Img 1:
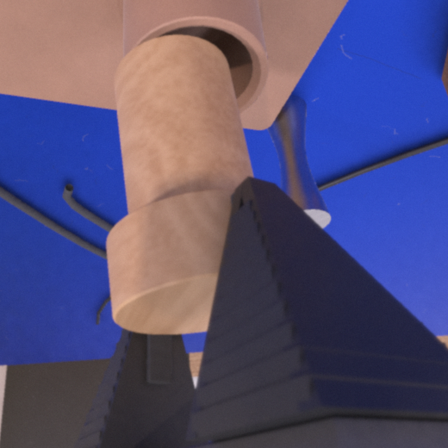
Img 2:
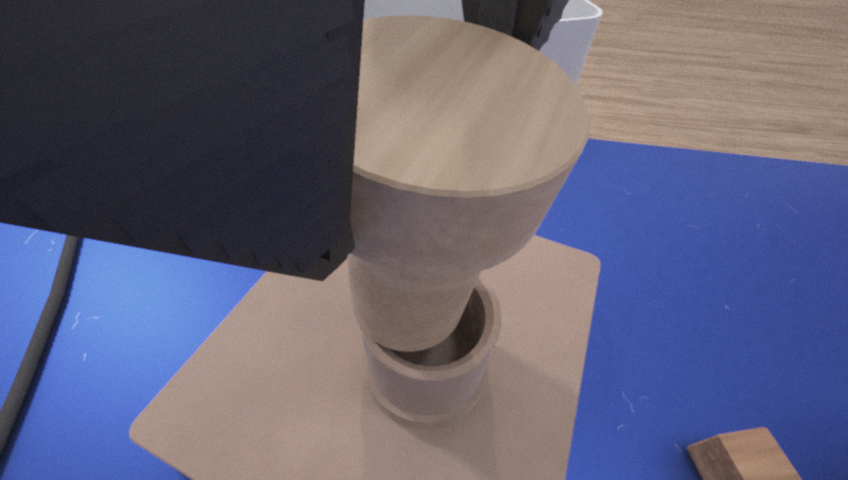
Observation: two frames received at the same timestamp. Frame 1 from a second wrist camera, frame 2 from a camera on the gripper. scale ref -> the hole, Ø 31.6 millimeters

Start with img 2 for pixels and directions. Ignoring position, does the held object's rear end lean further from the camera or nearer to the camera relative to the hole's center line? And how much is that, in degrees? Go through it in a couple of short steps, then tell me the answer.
If it were straight, the held object would be seen about 31° from end-on
It's seen about 28° from end-on
Its rear end leans 31 - 28 = 3° nearer to the camera, so its tip points further from the camera
=> nearer, 3 degrees
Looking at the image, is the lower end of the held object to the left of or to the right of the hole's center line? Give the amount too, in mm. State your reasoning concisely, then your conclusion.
Tip at (407, 296), hole at (430, 308)
Gap along the axis ≈ 1.7 mm
Pushed straight in, it lands at (407, 299)
Its miss has a component of 22.9 px to the left
Scale that way ≈ 3.54 px/mm
Offset = 22.9 / 3.54 = 6.5 mm
=> left, 6.5 mm
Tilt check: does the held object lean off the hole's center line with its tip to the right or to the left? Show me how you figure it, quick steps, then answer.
Tip at (407, 296)
50 mm back along its center line: (429, 161)
If it were straight, that would be at (407, 148)
The difference has a component of 22.5 px to the right
At about 5.71 px/mm, that's 22.5 / 5.71 = 3.9 mm
Its rear end leans asin(3.9 / 50) = 4° that way, so its tip points to the left
=> left
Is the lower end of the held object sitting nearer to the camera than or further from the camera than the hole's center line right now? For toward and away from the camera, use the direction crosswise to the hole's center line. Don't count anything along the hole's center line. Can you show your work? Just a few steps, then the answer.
Img 2: tip at (407, 296), hole at (430, 308)
Img 1: tip at (172, 81), hole at (196, 80)
Let g be the gap along the axis, d the offset away from img 2's camera, and s the offset to the right in img 2
s ≈ -6.5 mm
In img 2 it looks 2.6 mm out along the axis: 0.49 g + 0.87 d + 0.05 s = 2.6
In img 1 it looks -0.3 mm out along the axis: 0.71 g - 0.7 d - 0.03 s = -0.3
Solving: g = 1.7 mm, d = 2.4 mm
=> further
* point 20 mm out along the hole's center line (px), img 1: (201, 138)
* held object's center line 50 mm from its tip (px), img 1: (200, 249)
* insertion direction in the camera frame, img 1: [-0.07, -0.91, 0.42]
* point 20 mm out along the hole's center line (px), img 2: (434, 266)
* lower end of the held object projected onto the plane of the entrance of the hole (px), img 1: (172, 76)
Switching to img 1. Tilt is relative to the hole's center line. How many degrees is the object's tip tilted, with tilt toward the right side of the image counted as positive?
-5°
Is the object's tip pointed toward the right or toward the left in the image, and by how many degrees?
Toward the left, 5°
